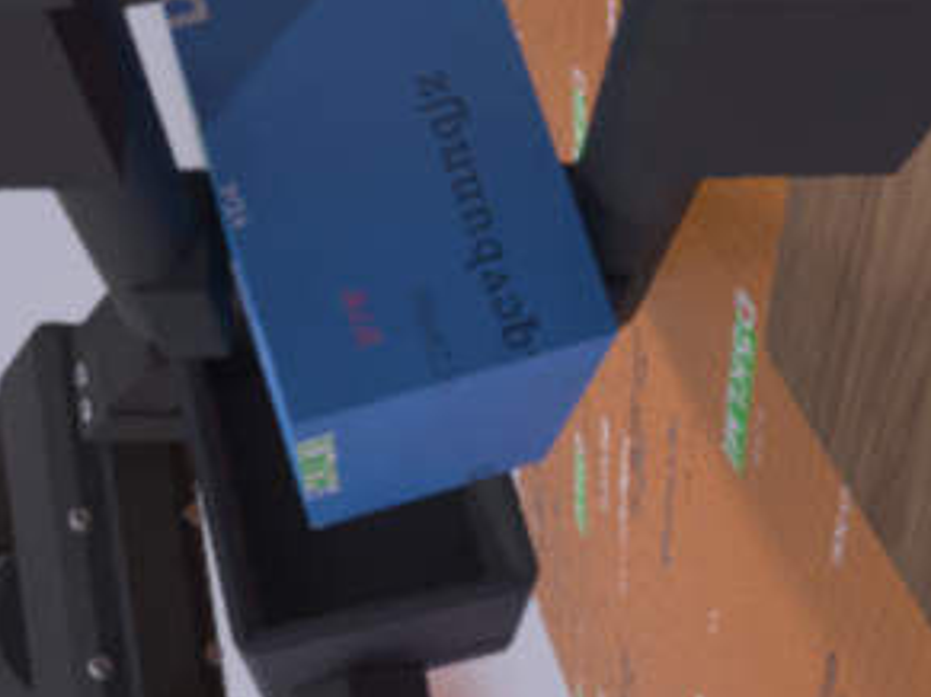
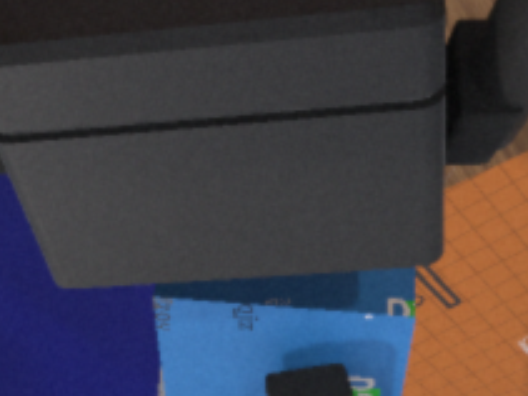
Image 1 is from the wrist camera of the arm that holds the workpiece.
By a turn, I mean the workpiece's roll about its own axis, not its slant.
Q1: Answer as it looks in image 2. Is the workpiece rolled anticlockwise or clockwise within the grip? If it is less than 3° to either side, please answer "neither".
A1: clockwise

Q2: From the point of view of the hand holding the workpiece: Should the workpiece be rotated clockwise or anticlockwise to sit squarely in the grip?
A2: clockwise

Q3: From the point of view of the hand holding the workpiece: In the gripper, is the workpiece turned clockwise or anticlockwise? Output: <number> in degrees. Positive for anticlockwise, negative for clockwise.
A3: +16

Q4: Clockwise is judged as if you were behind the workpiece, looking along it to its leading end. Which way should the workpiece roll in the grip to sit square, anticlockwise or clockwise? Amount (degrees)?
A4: 16° clockwise
